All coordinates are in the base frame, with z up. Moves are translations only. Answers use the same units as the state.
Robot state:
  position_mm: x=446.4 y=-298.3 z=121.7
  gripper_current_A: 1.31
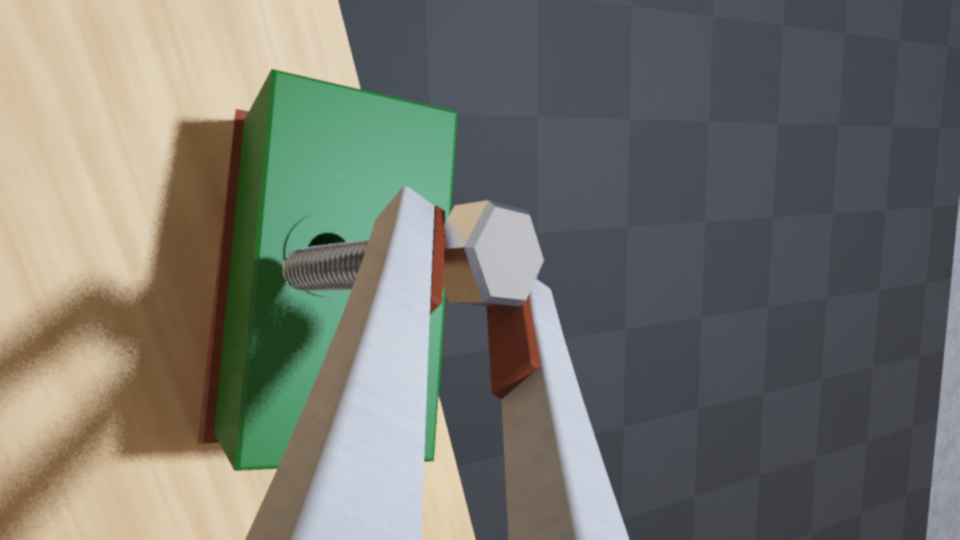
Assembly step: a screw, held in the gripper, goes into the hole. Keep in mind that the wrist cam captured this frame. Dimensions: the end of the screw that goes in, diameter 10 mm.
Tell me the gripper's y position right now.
-298.3
